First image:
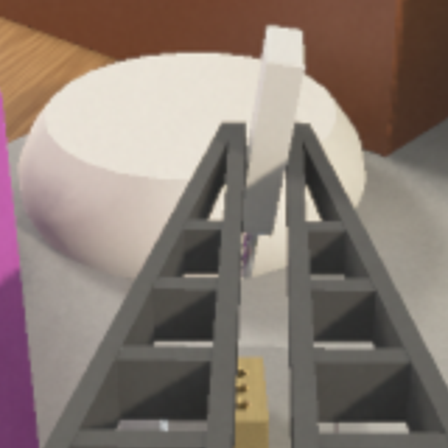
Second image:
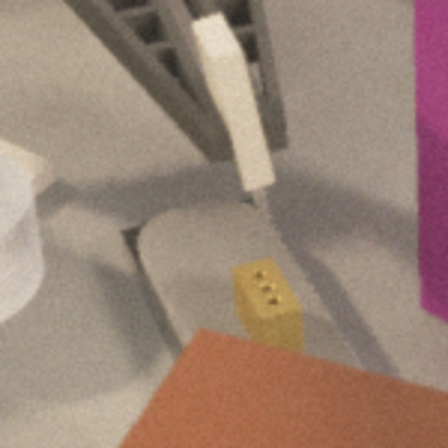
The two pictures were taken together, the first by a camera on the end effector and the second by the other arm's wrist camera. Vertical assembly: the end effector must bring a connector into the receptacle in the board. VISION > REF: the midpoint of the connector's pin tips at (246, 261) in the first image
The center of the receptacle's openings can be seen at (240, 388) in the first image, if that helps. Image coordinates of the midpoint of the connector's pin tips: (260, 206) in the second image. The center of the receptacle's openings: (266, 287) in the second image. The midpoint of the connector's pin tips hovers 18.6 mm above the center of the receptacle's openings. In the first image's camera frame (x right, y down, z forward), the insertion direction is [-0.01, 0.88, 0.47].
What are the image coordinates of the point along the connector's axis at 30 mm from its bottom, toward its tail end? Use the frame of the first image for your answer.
(283, 57)
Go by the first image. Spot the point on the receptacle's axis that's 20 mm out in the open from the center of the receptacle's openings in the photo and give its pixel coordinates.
(240, 267)
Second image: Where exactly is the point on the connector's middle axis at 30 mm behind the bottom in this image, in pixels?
(218, 45)
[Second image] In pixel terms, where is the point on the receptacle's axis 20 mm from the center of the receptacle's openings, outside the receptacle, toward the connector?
(258, 184)
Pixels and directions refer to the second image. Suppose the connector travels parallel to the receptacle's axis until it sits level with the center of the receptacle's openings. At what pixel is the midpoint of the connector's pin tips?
(268, 302)
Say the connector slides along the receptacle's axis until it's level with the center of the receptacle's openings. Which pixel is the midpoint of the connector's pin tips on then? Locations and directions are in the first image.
(246, 371)
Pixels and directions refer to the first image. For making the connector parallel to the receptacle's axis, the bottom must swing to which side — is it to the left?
no
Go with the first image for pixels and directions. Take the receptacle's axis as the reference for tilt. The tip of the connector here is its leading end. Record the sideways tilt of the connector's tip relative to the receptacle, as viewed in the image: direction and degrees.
Left, 9°
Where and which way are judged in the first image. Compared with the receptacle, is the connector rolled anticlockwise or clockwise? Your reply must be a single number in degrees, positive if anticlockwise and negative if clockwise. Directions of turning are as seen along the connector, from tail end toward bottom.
-4
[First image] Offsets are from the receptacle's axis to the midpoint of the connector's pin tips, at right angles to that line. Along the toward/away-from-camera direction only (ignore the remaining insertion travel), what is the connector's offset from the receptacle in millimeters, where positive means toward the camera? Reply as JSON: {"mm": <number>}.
{"mm": -3.7}
